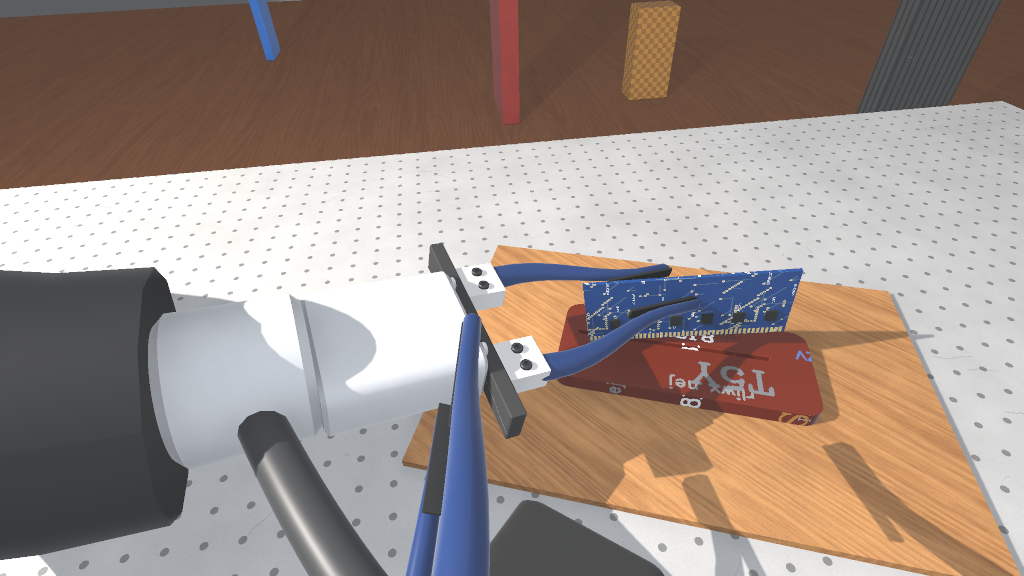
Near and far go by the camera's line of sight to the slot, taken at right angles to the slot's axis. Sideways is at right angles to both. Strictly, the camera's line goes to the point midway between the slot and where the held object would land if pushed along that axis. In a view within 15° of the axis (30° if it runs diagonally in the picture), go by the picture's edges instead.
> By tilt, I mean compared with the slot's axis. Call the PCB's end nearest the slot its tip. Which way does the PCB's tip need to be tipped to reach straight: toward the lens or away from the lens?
Toward the lens, by 10°.
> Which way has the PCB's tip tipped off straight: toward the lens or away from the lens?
Away from the lens, by 10°.
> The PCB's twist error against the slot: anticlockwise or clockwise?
The twist error is anticlockwise.
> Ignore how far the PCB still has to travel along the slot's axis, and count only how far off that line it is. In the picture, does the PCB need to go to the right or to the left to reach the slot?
It needs to go to the left.
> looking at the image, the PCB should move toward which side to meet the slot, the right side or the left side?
the left side
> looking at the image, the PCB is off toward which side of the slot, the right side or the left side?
the right side
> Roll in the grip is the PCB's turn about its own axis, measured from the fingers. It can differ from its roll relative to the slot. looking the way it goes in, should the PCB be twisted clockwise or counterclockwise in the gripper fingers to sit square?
counterclockwise
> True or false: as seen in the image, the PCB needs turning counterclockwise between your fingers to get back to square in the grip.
True
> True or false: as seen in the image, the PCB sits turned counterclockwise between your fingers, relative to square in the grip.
False
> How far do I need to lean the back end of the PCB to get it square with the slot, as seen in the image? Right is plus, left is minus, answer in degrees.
5°
